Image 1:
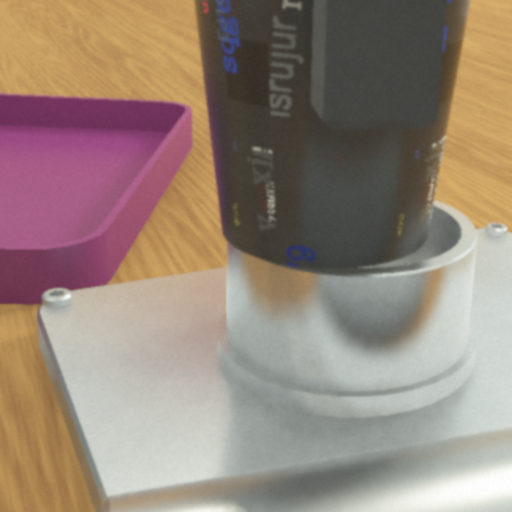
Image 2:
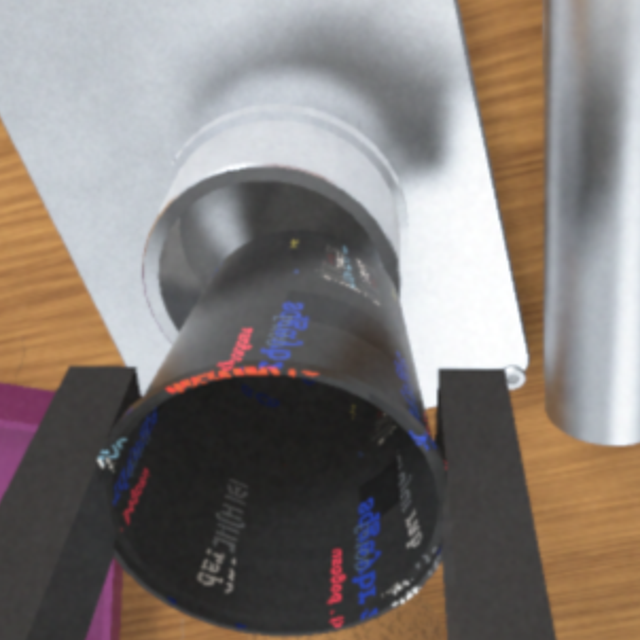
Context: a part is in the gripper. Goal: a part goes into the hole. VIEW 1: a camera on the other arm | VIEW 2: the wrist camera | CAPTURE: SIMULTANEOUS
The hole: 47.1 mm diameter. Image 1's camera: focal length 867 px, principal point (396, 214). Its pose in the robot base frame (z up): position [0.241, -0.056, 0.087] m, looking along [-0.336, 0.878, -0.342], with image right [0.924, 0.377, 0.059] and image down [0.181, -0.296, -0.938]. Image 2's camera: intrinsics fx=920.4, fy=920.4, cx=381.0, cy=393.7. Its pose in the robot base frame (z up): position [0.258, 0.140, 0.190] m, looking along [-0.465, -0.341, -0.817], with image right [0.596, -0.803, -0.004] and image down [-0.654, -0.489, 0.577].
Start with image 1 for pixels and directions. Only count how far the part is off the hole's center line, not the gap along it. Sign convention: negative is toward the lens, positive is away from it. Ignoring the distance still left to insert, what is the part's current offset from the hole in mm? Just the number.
-7.5
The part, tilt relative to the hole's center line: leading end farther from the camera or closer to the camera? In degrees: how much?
0°
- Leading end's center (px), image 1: (325, 227)
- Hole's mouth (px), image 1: (353, 223)
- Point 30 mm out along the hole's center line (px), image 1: (359, 86)
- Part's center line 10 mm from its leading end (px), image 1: (327, 181)
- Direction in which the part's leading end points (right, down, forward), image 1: [-0.06, 0.94, 0.34]
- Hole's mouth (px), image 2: (272, 287)
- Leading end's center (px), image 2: (303, 322)
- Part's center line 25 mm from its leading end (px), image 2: (293, 390)
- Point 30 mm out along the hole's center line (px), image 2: (255, 367)
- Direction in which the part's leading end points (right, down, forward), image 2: [0.00, -0.58, 0.82]
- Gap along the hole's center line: 1.8 mm
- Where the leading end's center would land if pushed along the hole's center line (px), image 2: (303, 317)
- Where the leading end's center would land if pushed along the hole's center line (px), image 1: (325, 235)
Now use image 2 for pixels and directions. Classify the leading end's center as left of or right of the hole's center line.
Right
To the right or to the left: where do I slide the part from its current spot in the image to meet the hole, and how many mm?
To the left, 7.6 mm
